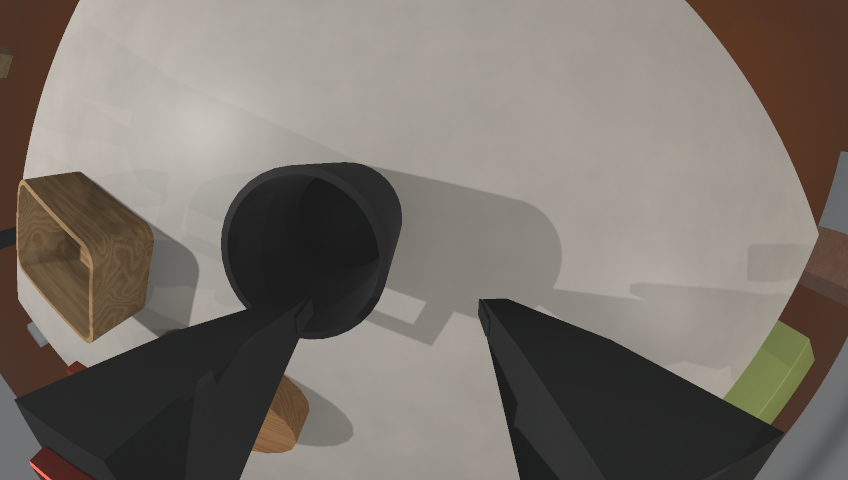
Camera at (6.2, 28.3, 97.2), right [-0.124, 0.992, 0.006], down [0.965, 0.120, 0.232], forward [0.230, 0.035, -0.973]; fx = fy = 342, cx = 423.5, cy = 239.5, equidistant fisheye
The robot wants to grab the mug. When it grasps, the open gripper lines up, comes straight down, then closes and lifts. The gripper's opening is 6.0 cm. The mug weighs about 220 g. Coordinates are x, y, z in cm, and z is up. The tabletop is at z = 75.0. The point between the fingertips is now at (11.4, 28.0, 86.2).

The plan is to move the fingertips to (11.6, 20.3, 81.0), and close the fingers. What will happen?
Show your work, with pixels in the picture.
Open fingertips: (214, 248) and (311, 248)
Their height above the table: 6.0 cm
Way in: clear.
The fingers overlap it by 3.5 cm from their tips.
Width at the pads: 0.4 cm
Once gripped, the pads press on it head-on.
Weight: about 220 g
Center of mass: (326, 240), 3.2 cm horizontally from the middle of where it's gripped
The pads can hold that.
Answer: It's held firmly, and lifts cleanly.

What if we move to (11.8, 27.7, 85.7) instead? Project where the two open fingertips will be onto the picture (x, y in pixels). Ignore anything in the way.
(310, 308) and (469, 310)

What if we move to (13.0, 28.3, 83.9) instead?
(334, 317) and (471, 318)

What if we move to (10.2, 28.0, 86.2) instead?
(313, 273) and (484, 274)

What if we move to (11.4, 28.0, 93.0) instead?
(223, 438) and (530, 454)
